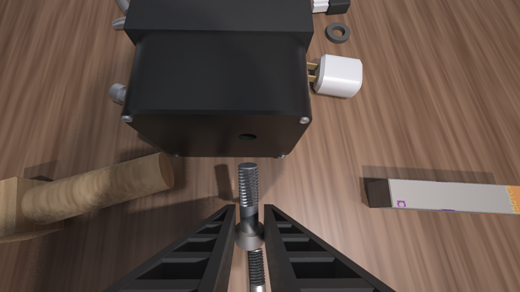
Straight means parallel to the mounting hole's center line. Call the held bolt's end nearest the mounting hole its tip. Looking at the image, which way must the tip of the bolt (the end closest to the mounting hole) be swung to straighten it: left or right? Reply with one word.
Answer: right

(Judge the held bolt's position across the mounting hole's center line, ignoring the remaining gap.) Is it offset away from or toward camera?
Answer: Toward

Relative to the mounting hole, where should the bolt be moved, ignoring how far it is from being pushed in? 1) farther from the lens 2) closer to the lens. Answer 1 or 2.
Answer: 1

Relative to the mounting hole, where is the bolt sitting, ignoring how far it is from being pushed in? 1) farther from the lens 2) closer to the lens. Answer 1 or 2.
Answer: 2

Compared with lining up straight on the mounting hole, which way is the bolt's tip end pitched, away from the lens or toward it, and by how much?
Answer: Toward the lens, 29.8°

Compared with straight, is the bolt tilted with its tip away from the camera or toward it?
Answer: It's tilted with its tip toward the camera.
